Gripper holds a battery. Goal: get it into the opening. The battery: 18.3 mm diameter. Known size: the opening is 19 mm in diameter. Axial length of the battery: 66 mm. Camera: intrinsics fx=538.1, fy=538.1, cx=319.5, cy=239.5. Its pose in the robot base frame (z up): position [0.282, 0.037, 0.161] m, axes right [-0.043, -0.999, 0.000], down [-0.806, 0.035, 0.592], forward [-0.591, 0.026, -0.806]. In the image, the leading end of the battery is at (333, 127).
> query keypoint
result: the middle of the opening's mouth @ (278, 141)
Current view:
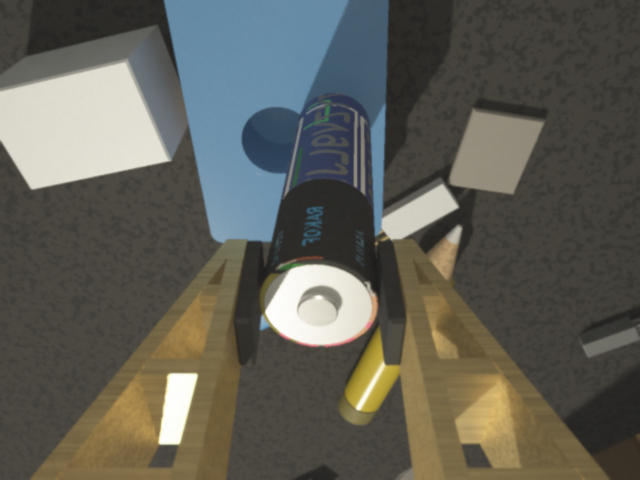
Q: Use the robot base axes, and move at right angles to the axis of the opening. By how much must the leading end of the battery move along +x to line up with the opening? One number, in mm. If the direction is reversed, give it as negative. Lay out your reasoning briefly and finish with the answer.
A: Move right ≈ -14.0 mm, along [-0.10, -0.99, 0.00]
Move to the far side ≈ 5.7 mm, along [-0.99, 0.10, 0.00]
x: -14.0 × -0.1 + 5.7 × -0.99 = -4.2 mm
Answer: -4.2
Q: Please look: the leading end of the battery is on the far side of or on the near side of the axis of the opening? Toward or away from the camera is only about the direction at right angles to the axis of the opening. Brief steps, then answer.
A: Tip at (333, 127), opening at (278, 141)
Gap along the axis ≈ 2.2 mm
Pushed straight in, it lands at (333, 124)
Its miss has a component of 20.6 px to the near side
Scale that way ≈ 3.6 px/mm
Offset = 20.6 / 3.6 = 5.7 mm
Answer: Near side
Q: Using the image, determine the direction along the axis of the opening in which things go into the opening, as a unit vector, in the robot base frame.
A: [0.00, 0.00, -1.00]
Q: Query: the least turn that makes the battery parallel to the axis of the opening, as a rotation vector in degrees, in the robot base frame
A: [3, 0, 0]
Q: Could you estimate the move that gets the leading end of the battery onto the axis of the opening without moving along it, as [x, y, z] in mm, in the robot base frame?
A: [-4.2, 14.5, 0.0]
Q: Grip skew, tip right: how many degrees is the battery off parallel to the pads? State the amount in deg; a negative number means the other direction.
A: 3
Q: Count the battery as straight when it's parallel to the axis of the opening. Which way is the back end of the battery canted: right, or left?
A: It's canted left.
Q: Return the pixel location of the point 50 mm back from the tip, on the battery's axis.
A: (323, 248)
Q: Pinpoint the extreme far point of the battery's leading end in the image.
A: (331, 160)
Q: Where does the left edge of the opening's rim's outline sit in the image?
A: (241, 139)
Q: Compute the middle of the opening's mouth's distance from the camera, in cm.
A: 14.2 cm
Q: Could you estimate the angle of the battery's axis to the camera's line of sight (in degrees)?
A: 24°
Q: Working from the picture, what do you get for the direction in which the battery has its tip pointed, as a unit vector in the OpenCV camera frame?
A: [0.06, -0.59, 0.81]
